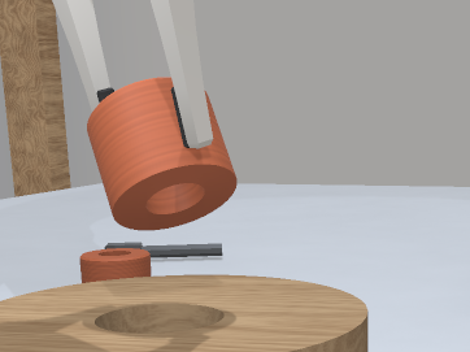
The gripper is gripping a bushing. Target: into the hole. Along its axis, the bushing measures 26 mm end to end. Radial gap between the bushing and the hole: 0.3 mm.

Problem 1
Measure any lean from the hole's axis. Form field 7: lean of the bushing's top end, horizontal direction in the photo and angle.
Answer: Left, 13°

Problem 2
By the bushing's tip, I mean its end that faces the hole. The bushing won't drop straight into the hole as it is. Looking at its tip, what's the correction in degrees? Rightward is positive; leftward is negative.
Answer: -13°

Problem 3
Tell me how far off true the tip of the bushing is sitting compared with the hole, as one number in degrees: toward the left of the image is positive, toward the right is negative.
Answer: -13°

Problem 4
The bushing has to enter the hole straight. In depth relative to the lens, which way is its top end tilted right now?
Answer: Away from the lens

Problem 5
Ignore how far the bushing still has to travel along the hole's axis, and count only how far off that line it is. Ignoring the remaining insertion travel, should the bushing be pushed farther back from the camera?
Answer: No.

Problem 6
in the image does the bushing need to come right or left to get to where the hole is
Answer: left

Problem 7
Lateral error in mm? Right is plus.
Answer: 6.0 mm
